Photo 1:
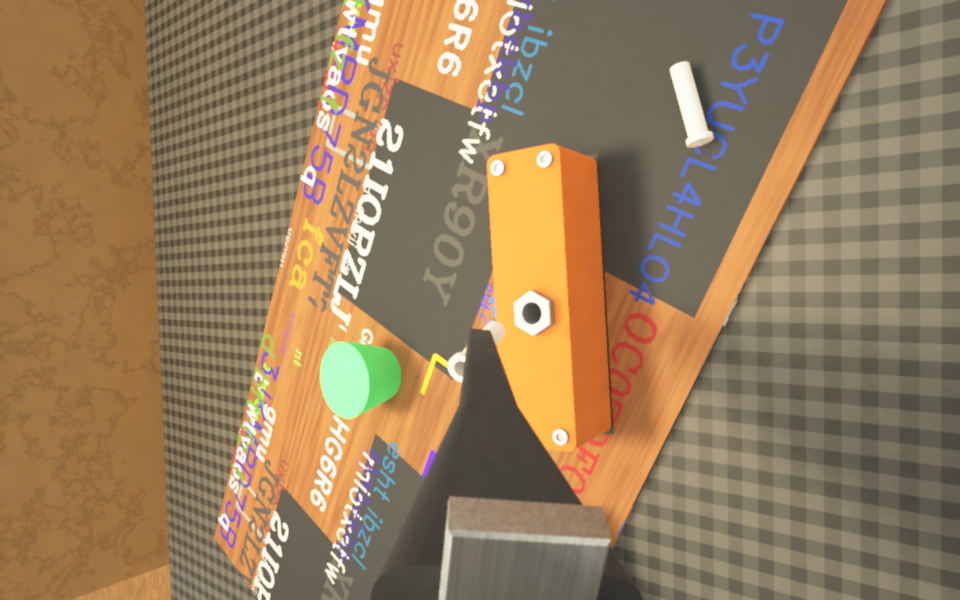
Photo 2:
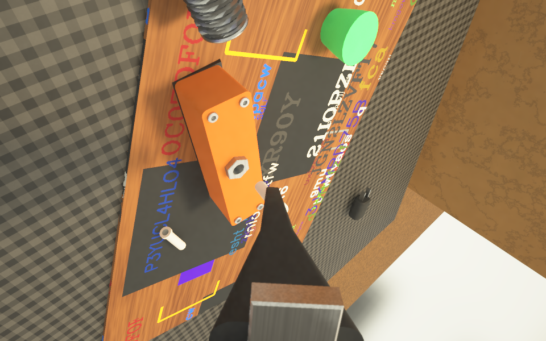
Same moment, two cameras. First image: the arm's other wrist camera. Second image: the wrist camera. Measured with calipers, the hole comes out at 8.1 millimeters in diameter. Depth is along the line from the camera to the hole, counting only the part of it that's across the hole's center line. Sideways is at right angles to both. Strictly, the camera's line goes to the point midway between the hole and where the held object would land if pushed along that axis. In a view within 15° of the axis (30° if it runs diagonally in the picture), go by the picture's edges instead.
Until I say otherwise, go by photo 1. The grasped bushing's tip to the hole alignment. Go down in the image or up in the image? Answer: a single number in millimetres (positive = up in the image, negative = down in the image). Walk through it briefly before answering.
Leading end at (495, 330), hole at (531, 313)
Gap along the axis ≈ 22.6 mm
Pushed straight in, it lands at (528, 325)
Its miss has a component of 11.7 px down in the image
Scale that way ≈ 2.72 px/mm
Offset = 11.7 / 2.72 = 4.3 mm
=> 4.3
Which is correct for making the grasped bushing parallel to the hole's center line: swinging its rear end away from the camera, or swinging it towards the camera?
Away
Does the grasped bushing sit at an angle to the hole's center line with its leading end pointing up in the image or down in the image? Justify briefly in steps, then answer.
Leading end at (495, 330)
20 mm back along its center line: (473, 356)
If it were straight, that would be at (461, 335)
The difference has a component of 21.7 px down in the image
At about 3.22 px/mm, that's 21.7 / 3.22 = 6.7 mm
Its rear end leans asin(6.7 / 20) = 20° that way, so its leading end points up in the image
=> Up
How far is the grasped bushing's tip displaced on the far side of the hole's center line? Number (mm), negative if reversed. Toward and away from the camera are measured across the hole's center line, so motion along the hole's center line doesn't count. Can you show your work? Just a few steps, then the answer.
Photo 1: leading end at (495, 330), hole at (531, 313)
Photo 2: leading end at (260, 186), hole at (238, 169)
Let g be the gap along the axis, d the offset away from photo 1's camera, and s the offset downward in photo 1
s ≈ 4.3 mm
In photo 1 it looks 12.7 mm out along the axis: 0.49 g + 0.87 d - 0.02 s = 12.7
In photo 2 it looks 15.6 mm out along the axis: 0.79 g + 0.15 d - 0.59 s = 15.6
Solving: g = 22.6 mm, d = 2.0 mm
=> 2.0
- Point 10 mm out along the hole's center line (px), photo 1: (517, 314)
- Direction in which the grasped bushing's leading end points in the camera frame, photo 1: [0.37, -0.36, 0.86]
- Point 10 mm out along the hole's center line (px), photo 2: (247, 179)
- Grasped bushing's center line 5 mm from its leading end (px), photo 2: (263, 190)
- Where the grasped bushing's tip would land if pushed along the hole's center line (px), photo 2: (240, 163)
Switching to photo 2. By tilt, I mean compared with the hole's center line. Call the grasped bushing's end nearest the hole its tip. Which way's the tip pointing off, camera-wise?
Away from the camera.
